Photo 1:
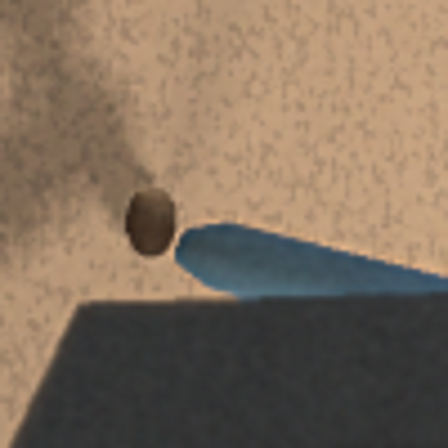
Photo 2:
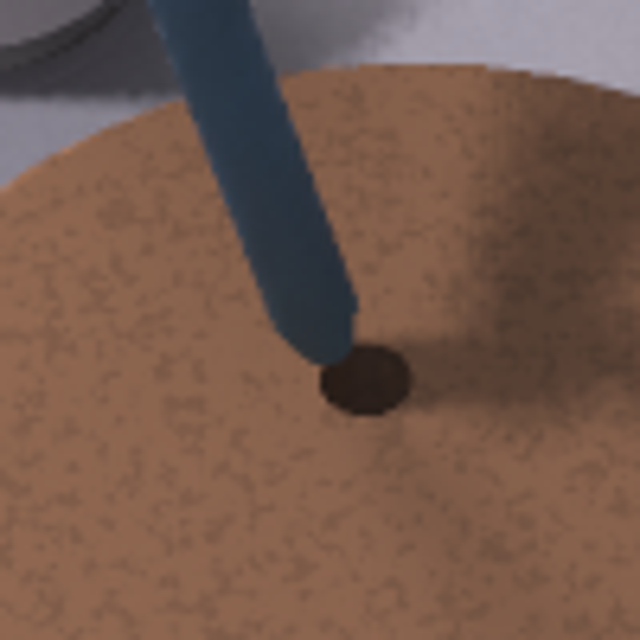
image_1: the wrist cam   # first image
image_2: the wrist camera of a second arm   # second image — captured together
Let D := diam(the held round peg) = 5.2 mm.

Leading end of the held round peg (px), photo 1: (188, 247)
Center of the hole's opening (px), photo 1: (151, 221)
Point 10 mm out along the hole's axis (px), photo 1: (253, 217)
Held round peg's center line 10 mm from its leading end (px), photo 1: (296, 275)
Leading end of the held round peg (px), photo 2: (327, 345)
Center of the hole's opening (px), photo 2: (366, 380)
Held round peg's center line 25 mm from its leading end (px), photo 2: (214, 44)
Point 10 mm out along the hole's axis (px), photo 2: (365, 270)
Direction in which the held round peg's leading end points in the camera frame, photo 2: [0.21, 0.58, 0.79]
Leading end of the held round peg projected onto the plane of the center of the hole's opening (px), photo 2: (328, 374)
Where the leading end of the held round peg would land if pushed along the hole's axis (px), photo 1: (161, 248)

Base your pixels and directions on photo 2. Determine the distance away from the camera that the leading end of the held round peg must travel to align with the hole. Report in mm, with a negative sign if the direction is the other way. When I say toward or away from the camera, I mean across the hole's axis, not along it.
-0.4

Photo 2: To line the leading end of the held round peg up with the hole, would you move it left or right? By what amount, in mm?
Right, 2.2 mm

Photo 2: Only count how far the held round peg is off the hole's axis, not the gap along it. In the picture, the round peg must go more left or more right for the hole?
More right

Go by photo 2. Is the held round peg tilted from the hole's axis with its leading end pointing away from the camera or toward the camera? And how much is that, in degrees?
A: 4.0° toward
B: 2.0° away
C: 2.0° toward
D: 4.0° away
A

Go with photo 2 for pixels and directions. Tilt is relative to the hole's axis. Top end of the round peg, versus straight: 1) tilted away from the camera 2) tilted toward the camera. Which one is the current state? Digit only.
1

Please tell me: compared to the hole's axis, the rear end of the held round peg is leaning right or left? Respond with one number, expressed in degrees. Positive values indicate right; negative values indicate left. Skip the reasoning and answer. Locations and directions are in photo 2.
-14.0

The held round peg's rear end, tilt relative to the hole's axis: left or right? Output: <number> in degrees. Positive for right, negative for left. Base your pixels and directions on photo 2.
-14.0

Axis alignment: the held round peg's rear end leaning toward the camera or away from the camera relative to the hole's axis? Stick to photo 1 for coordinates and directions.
Away

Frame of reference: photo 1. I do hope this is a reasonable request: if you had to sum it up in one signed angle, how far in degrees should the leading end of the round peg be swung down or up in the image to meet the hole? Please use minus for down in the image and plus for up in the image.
-13.4°

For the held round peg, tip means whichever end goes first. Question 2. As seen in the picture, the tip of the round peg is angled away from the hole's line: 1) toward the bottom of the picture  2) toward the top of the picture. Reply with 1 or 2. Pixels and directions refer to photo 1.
2
